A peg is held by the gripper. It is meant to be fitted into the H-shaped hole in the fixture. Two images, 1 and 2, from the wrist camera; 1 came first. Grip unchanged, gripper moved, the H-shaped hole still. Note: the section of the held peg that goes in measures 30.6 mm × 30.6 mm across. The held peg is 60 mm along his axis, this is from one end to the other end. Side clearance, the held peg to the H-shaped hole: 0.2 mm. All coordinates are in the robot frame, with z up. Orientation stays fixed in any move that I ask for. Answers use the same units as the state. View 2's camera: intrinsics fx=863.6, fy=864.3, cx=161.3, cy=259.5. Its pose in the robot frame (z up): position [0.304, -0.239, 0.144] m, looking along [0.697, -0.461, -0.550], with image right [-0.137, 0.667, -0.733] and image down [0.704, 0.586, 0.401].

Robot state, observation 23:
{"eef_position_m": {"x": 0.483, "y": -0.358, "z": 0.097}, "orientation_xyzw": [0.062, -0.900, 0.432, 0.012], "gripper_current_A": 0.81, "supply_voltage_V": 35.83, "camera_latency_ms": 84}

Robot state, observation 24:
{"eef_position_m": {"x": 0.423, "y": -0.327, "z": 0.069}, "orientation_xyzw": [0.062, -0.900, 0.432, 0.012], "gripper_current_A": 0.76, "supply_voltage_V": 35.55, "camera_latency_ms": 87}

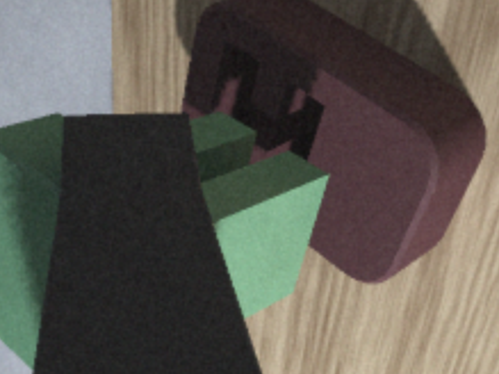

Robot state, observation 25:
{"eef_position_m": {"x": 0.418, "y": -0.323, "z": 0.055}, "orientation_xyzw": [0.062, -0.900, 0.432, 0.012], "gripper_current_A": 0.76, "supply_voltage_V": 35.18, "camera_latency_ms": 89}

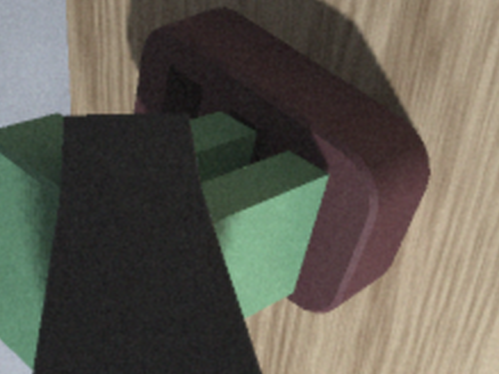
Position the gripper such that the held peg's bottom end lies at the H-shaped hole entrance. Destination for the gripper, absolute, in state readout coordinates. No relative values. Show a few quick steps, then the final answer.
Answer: Now at {"x": 0.418, "y": -0.323, "z": 0.055}
Move by {"x": 0.001, "y": -0.020, "z": -0.002}
x: 0.418 + 0.001 = 0.419
y: -0.323 - 0.020 = -0.343
z: 0.055 - 0.002 = 0.053
=> {"x": 0.419, "y": -0.343, "z": 0.053}
